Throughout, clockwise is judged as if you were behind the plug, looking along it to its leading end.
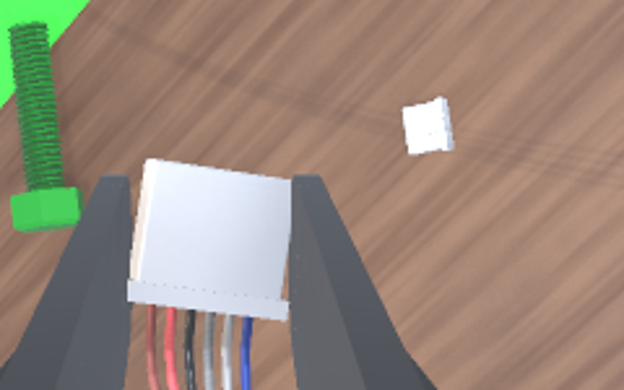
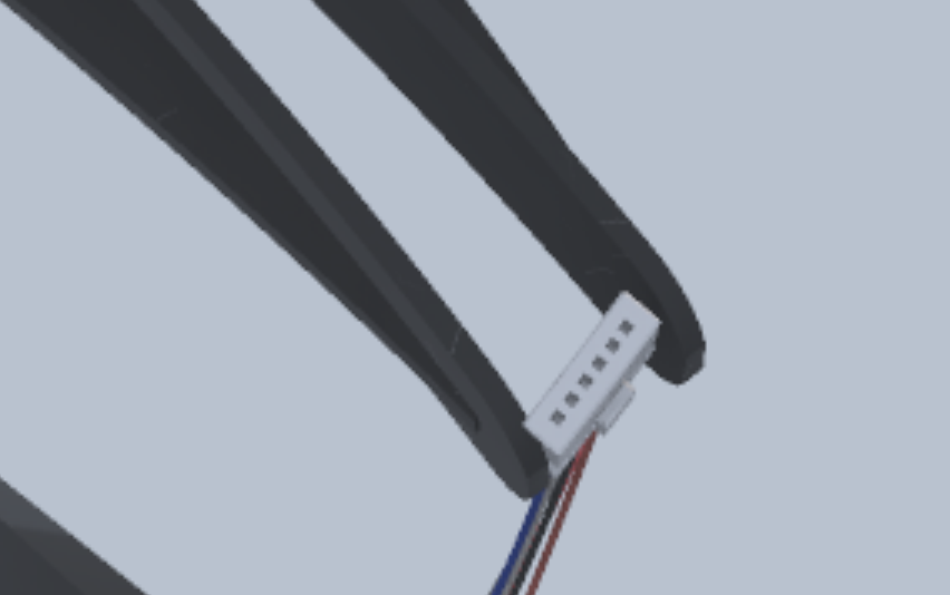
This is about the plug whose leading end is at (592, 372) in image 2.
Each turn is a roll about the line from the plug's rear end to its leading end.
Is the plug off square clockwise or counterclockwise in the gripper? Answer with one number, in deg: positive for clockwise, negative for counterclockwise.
14.8

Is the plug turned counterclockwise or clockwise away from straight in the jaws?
Clockwise
